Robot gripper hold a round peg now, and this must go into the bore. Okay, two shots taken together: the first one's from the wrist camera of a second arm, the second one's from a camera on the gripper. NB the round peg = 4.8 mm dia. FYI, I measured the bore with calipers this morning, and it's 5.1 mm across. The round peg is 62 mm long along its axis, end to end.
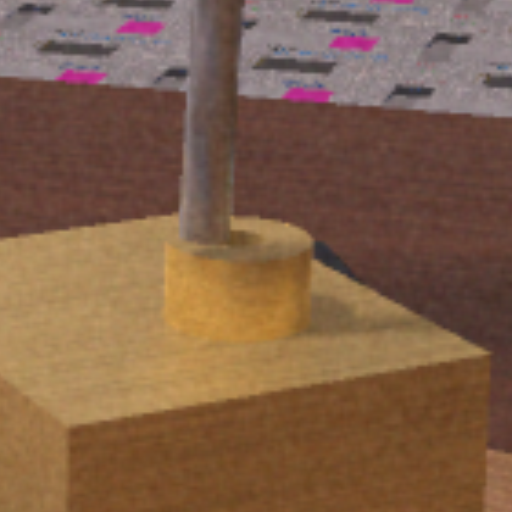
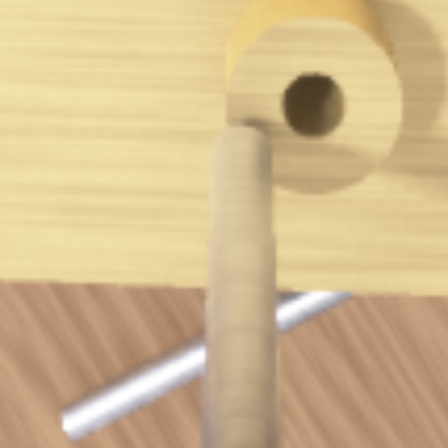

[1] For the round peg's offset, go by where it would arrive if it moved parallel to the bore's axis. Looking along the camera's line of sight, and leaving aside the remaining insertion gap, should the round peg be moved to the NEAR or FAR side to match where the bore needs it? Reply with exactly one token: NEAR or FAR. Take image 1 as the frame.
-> FAR
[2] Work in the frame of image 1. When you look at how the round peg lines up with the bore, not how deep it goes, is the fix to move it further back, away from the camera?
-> Yes
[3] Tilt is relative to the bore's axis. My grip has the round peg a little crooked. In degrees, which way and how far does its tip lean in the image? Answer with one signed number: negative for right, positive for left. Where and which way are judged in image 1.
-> 2°
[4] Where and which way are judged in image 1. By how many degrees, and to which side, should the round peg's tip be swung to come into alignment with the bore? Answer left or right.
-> 2 degrees, right
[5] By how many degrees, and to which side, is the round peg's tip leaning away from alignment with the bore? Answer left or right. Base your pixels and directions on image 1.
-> 2 degrees, left
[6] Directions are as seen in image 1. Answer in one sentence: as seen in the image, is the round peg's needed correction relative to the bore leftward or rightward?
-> Its needed correction is rightward.
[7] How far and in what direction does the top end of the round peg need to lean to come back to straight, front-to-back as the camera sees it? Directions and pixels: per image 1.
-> 3° away from the camera
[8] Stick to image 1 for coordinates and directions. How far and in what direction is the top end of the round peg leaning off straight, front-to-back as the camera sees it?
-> 3° toward the camera
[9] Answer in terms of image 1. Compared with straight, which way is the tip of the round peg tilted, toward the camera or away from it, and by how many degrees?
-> Away from the camera, 3°
